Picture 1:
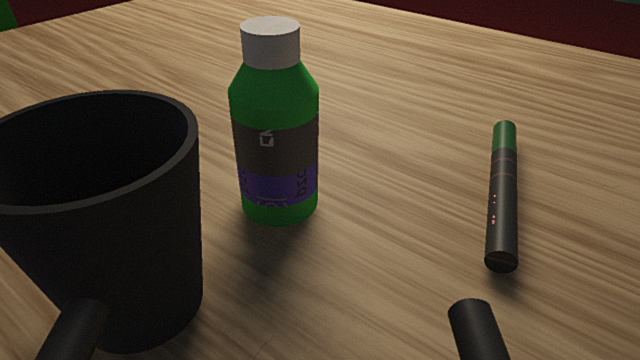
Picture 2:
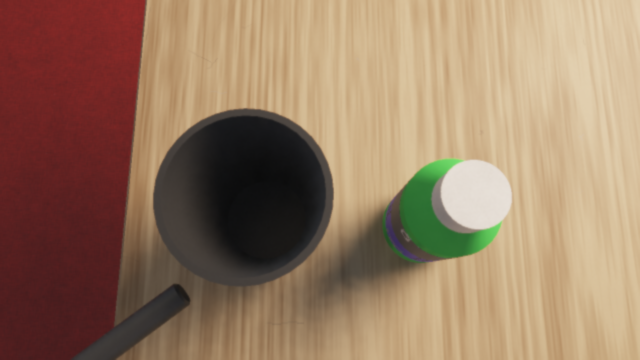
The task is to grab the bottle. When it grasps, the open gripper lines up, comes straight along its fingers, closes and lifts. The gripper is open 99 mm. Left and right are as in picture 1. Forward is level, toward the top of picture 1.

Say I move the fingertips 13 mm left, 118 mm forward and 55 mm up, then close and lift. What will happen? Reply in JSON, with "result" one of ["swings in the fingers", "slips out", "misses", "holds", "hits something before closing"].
{"result": "misses"}
